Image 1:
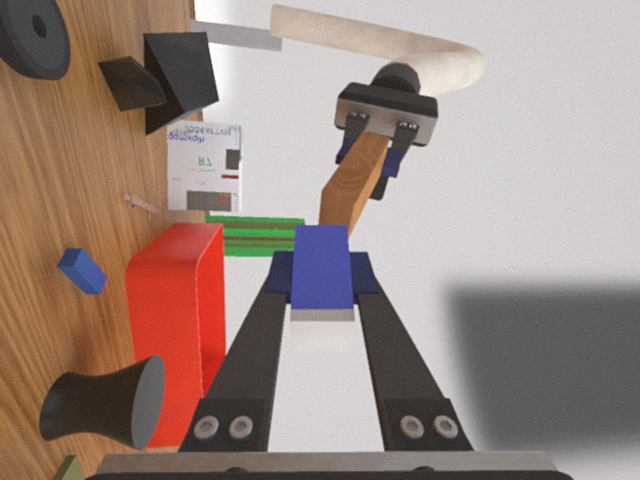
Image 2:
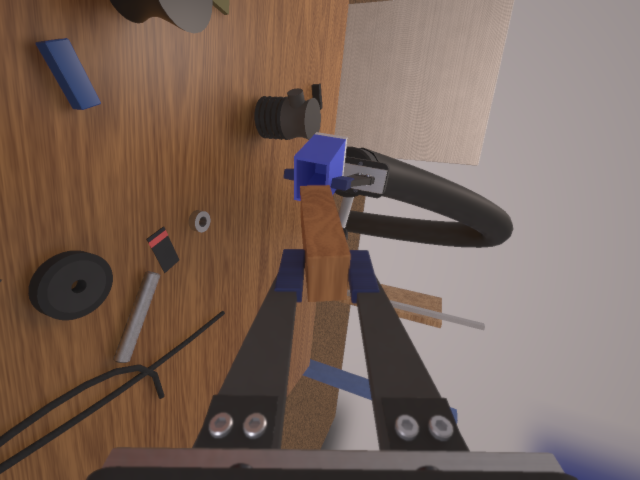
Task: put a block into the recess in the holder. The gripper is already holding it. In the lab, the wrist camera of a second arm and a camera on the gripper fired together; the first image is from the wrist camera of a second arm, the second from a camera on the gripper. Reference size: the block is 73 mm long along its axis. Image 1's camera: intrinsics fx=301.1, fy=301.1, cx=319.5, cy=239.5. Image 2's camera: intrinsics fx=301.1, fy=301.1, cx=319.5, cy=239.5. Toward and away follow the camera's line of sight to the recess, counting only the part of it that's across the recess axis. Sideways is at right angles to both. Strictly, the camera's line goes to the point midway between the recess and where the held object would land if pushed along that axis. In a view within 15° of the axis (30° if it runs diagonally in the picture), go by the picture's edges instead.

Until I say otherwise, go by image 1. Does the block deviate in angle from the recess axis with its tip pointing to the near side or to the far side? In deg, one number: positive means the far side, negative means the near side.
-7
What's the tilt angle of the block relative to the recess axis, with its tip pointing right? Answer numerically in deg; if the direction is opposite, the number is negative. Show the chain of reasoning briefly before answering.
Tip at (335, 217)
50 mm back along its center line: (362, 169)
If it were straight, that would be at (332, 159)
The difference has a component of 30.4 px right
At about 1.59 px/mm, that's 30.4 / 1.59 = 19.1 mm
Its back end leans asin(19.1 / 50) = 22° that way, so its tip points left
Final answer: -22
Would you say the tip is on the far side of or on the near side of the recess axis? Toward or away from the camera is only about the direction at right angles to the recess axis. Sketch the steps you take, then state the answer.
Image 1: tip at (335, 217), recess at (320, 246)
Image 2: tip at (314, 204), recess at (310, 182)
Let g be the gap along the axis, d the offset away from image 1's camera, and s the offset to the right in image 1
s ≈ 8.0 mm
In image 1 it looks 15.3 mm out along the axis: 0.79 g - 0.61 d + 0.02 s = 15.3
In image 2 it looks 10.2 mm across the axis (right is positive): -0.44 d + 0.9 s = 10.2
Solving: g = 13.9 mm, d = -6.8 mm
Final answer: near side
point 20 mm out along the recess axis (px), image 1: (320, 218)
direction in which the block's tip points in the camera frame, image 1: [-0.38, 0.65, -0.66]
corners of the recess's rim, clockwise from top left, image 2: (296, 159), (326, 165), (324, 203), (296, 198)
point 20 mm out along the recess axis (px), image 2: (300, 196)
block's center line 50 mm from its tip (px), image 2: (322, 250)
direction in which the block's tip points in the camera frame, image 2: [-0.10, -0.56, 0.82]
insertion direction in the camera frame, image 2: [0.30, -0.59, 0.75]
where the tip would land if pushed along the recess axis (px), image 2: (321, 194)
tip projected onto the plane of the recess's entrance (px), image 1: (336, 237)
